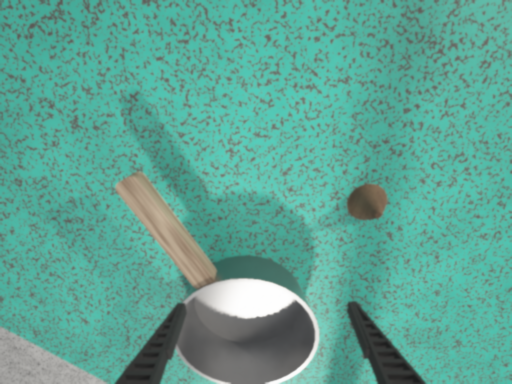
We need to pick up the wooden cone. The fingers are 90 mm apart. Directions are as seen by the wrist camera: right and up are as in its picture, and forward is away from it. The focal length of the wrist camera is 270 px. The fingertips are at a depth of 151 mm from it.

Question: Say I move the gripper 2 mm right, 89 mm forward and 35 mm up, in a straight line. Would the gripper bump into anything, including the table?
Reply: No
